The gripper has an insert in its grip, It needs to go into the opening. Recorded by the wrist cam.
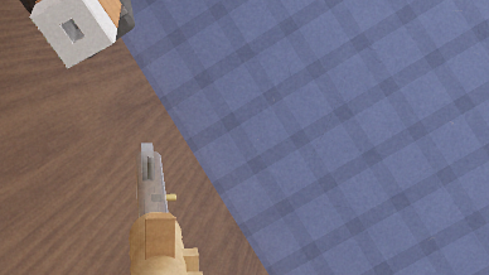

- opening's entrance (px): (72, 31)
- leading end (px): (146, 151)
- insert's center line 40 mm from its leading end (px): (156, 247)
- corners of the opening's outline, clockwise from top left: (60, 25), (71, 19), (84, 36), (72, 42)
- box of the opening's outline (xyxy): [60, 19, 84, 42]
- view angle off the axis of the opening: 26°
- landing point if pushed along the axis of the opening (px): (147, 147)
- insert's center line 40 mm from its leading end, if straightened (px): (138, 268)
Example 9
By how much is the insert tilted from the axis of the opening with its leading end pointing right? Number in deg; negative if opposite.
-4
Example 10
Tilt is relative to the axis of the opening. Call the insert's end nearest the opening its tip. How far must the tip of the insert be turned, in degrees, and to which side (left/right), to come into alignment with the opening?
4 degrees, right
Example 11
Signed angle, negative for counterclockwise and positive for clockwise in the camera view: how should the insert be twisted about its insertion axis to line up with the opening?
-32°
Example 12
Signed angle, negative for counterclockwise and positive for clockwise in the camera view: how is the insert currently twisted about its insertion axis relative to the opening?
32°
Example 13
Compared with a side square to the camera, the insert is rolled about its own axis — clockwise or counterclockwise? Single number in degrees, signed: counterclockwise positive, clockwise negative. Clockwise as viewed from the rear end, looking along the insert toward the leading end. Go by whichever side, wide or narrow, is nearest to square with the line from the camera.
-5
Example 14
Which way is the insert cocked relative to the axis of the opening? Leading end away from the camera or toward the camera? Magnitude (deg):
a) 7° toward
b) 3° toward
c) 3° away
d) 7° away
d
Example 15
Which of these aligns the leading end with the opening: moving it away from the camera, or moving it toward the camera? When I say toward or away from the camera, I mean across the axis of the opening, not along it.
toward
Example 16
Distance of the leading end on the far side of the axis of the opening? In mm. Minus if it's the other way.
27.6
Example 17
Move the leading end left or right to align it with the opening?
left
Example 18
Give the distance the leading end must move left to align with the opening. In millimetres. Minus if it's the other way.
21.4
